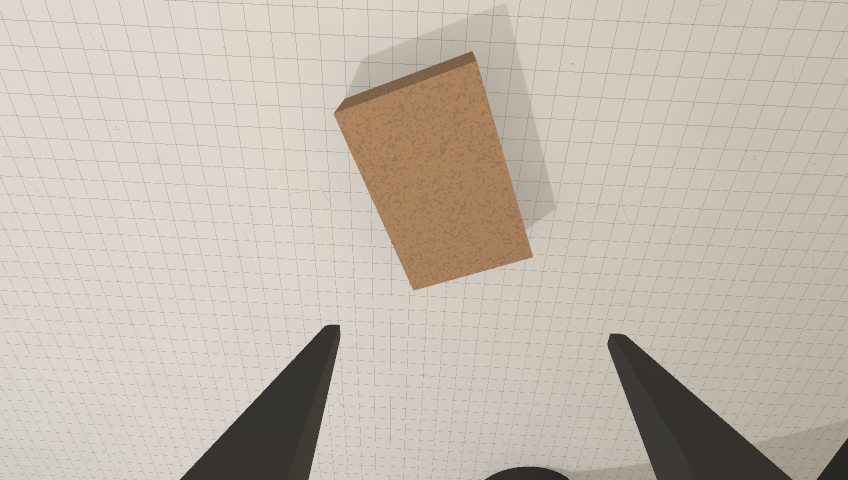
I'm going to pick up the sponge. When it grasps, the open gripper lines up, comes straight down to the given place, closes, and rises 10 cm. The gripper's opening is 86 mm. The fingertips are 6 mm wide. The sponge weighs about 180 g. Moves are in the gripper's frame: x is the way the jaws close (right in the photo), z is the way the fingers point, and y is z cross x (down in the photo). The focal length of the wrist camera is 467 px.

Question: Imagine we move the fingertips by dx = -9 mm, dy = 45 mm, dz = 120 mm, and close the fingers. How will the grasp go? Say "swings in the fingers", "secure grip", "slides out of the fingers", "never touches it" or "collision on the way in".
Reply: slides out of the fingers

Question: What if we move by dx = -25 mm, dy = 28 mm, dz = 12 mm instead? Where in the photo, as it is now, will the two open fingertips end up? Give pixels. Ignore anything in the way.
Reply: (285, 364) and (515, 371)

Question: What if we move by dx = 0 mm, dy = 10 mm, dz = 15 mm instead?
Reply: (349, 323) and (589, 331)

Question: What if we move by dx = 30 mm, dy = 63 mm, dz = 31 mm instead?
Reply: (429, 395) and (622, 401)

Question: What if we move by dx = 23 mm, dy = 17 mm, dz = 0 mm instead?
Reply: (412, 371) and (667, 380)
